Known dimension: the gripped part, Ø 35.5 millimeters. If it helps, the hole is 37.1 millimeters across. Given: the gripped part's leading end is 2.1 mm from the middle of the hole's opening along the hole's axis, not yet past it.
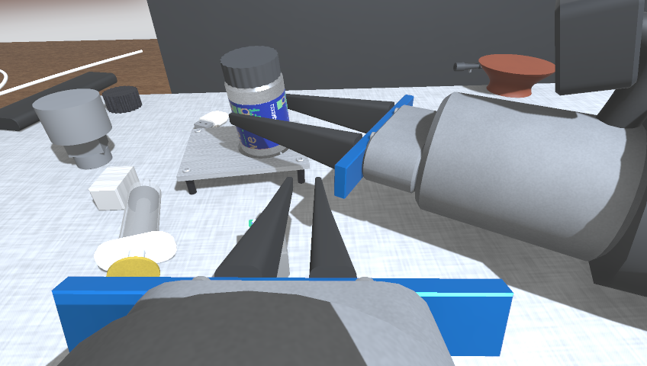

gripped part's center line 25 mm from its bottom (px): (260, 111)
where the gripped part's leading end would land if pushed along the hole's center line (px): (267, 145)
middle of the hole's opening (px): (264, 144)
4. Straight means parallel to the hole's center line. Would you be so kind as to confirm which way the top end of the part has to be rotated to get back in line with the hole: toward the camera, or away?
Away
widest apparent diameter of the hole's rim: 53 px
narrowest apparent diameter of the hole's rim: 25 px
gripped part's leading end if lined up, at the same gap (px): (264, 142)
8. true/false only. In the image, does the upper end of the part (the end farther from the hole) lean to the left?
true
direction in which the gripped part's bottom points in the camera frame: [0.07, 0.75, 0.66]
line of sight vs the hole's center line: 62 deg
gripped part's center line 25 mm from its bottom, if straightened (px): (263, 109)
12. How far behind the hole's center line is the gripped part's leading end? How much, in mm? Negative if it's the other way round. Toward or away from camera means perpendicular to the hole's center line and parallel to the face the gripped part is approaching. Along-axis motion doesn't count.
-1
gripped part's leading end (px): (266, 142)
